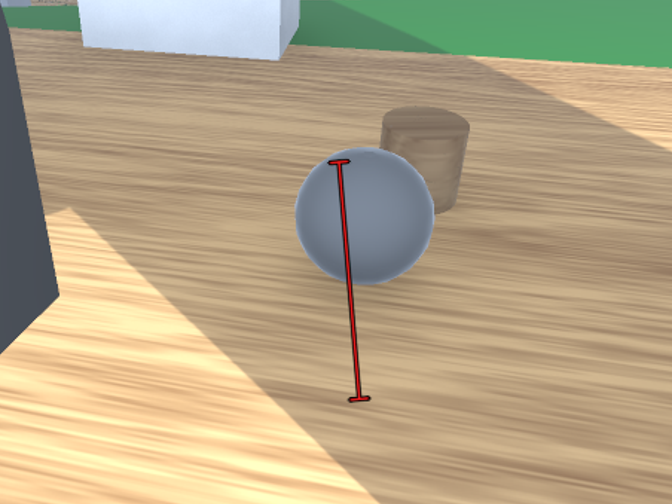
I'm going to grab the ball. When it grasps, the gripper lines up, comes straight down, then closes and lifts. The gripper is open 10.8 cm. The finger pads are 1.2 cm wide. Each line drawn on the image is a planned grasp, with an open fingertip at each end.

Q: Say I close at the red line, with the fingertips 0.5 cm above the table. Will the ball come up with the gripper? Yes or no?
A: Yes
